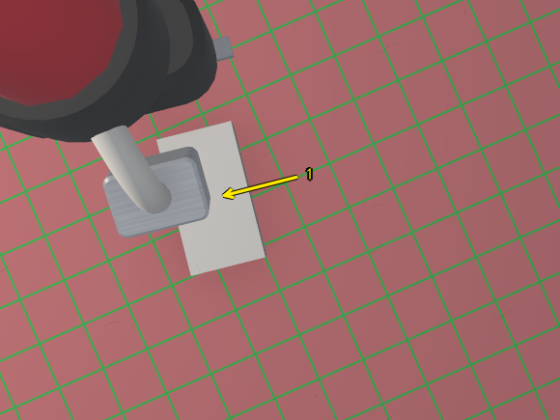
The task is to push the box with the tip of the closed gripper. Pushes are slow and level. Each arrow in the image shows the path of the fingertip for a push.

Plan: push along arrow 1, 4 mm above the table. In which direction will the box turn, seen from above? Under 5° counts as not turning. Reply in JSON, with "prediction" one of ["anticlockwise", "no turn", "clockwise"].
{"prediction": "no turn"}
